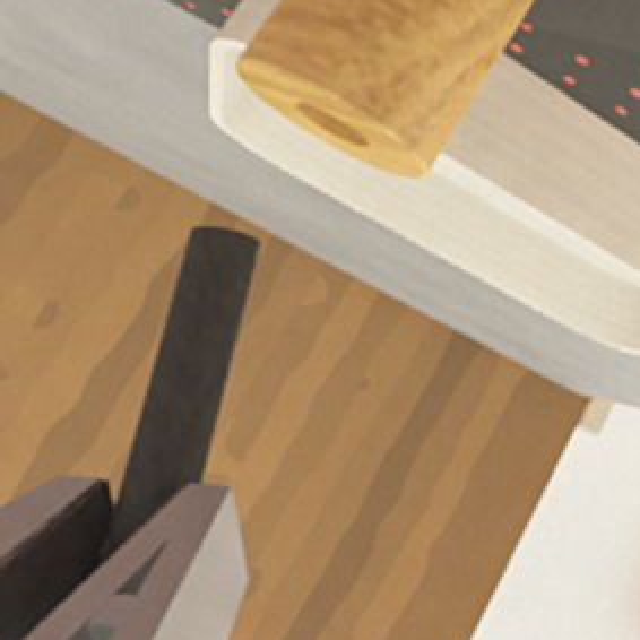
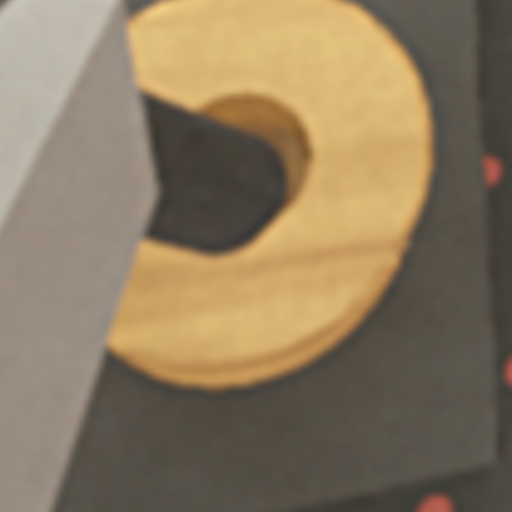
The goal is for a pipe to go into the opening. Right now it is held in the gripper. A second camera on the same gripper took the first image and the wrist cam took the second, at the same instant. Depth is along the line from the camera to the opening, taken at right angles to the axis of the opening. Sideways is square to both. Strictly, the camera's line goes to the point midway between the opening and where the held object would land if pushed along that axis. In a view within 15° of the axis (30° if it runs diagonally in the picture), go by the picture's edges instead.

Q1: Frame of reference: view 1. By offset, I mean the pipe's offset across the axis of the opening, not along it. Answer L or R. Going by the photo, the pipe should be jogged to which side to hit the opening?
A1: R

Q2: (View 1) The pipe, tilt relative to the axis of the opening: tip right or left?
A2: left

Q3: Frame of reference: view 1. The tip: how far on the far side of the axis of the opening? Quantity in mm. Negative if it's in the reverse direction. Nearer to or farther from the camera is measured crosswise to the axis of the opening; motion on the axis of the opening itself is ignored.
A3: -2.2

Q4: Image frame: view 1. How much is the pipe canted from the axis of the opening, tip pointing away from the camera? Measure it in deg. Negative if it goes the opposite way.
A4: 12

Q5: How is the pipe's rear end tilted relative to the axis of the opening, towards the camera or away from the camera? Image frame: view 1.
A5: towards
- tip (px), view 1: (226, 237)
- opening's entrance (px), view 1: (332, 125)
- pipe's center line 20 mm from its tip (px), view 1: (170, 450)
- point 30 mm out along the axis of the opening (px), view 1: (159, 389)
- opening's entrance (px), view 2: (234, 165)
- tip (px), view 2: (227, 194)
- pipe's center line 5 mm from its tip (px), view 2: (184, 180)
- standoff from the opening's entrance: 15.0 mm
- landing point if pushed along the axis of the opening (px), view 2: (235, 225)
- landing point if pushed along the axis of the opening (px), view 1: (312, 108)

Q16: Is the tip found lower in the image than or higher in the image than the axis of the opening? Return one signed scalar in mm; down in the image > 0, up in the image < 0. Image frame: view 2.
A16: 3.2

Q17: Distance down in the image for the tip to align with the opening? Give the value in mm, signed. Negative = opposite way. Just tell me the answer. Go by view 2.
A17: -3.2
